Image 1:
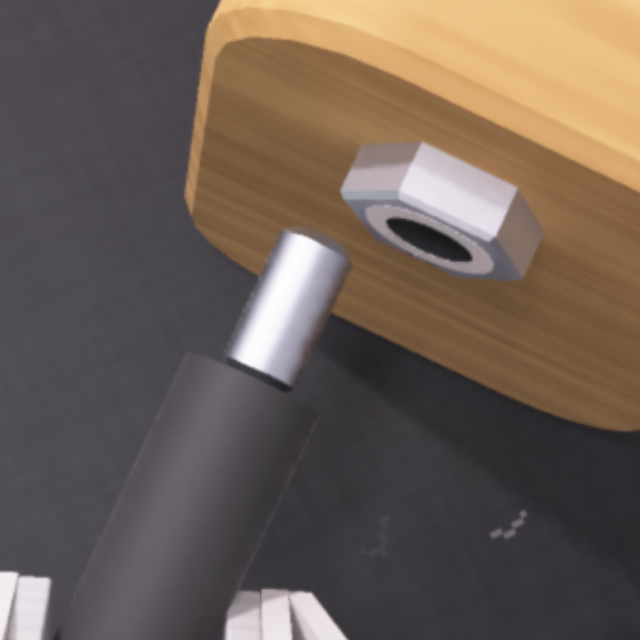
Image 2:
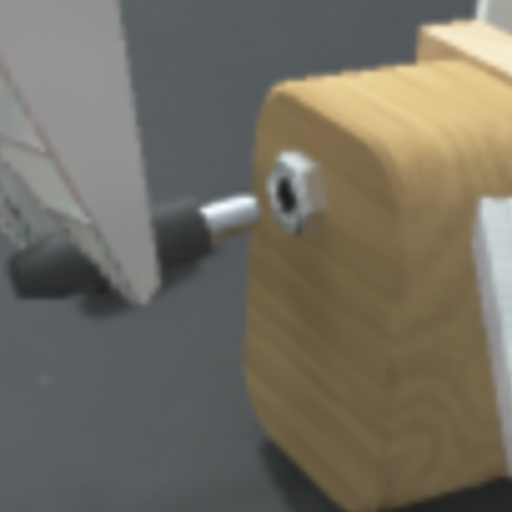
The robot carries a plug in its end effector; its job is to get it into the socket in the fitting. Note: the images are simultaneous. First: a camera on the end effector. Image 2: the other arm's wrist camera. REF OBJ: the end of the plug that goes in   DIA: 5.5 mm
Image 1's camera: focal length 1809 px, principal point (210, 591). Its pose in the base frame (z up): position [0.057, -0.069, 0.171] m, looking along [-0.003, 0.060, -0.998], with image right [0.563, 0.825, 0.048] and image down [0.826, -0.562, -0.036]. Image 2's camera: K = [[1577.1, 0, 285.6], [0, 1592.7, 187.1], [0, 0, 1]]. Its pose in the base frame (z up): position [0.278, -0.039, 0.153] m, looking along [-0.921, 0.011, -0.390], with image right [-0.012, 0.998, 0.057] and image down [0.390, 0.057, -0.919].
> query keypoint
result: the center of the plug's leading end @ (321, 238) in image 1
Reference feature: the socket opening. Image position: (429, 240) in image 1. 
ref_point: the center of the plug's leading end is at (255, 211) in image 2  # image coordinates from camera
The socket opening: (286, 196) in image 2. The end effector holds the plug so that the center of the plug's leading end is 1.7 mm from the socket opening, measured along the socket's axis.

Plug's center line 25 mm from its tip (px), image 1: (167, 567)
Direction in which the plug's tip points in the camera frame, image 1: [0.42, -0.91, -0.03]
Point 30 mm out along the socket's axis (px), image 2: (115, 227)
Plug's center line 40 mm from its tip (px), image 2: (27, 274)
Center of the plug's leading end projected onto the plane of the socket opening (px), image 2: (265, 210)
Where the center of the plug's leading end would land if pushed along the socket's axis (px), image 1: (331, 216)

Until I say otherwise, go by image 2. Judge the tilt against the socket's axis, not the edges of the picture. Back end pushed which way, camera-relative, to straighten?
Toward the camera.

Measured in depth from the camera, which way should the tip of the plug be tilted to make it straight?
Away from the camera

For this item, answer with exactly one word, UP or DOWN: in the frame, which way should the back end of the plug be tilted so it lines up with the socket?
UP

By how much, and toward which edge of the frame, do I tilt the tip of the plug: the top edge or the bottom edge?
5° toward the bottom edge

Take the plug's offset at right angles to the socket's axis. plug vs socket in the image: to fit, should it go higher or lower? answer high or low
high

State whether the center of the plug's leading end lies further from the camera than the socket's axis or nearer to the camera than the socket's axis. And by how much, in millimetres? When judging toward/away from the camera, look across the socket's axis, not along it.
Further, 8 mm

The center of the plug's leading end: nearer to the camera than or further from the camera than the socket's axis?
Further
